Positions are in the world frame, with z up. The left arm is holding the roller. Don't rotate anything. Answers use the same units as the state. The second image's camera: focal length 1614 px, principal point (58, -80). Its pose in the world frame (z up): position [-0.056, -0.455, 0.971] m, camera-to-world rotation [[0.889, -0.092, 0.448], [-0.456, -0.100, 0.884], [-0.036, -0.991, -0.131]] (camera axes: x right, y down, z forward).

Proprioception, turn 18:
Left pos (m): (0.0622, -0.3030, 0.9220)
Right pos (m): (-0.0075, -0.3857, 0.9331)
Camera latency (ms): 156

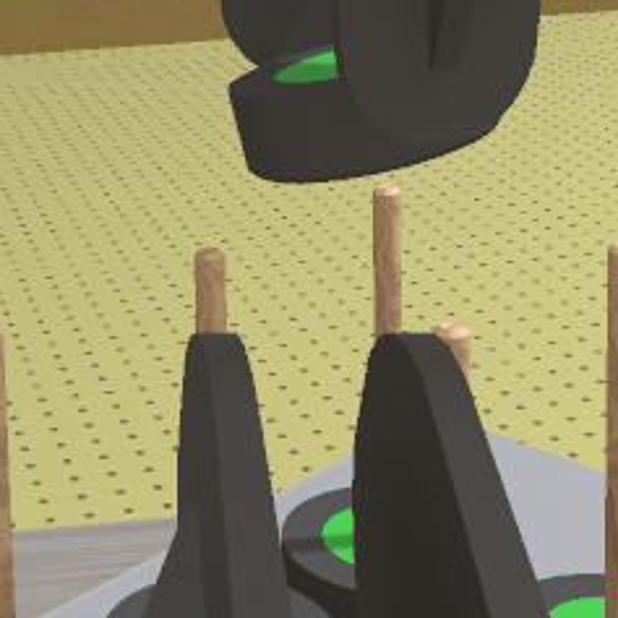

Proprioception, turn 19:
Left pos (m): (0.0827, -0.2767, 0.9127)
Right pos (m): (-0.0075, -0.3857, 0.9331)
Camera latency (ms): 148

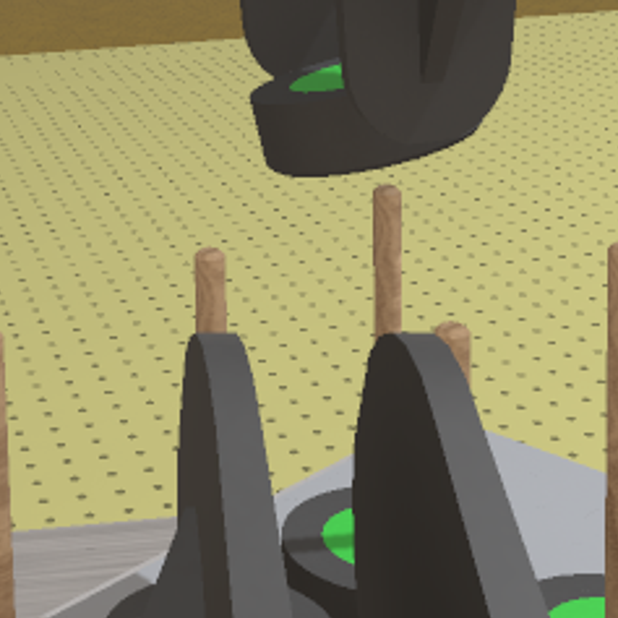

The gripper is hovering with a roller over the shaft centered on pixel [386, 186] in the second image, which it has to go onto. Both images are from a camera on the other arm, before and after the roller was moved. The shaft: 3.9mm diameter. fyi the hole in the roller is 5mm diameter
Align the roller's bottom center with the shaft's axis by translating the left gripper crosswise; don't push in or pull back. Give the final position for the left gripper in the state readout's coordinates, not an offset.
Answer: (0.0824, -0.2797, 0.9127)
